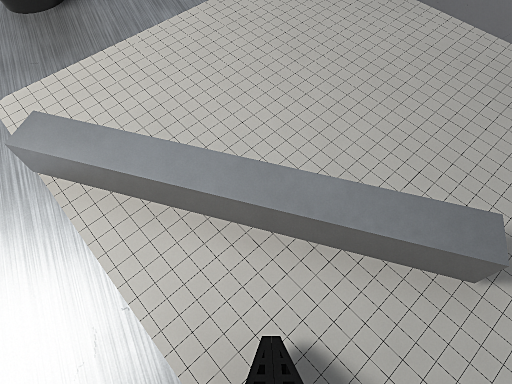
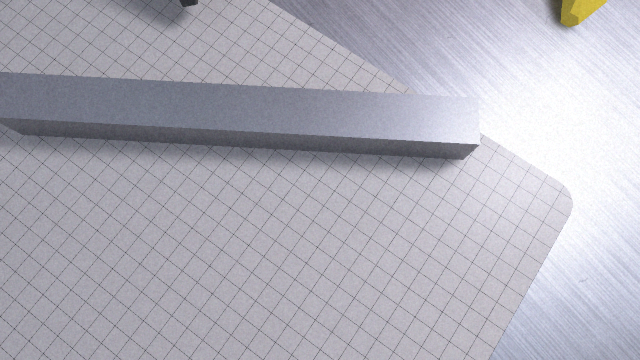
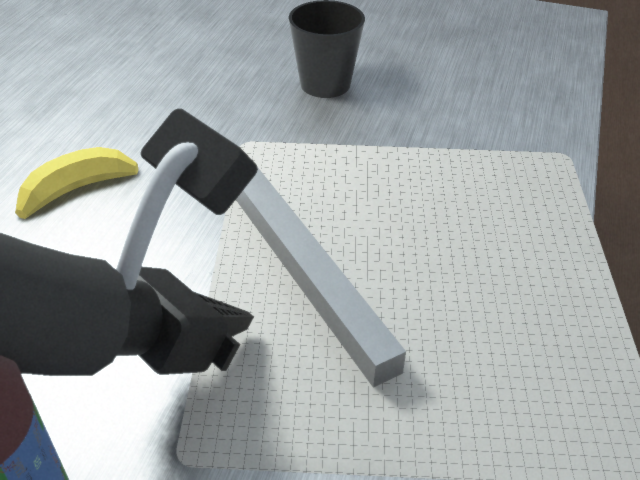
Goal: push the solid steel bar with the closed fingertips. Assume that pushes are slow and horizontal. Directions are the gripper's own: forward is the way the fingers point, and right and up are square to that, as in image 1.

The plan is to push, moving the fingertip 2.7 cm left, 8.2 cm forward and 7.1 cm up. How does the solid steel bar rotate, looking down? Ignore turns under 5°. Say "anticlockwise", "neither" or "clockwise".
neither
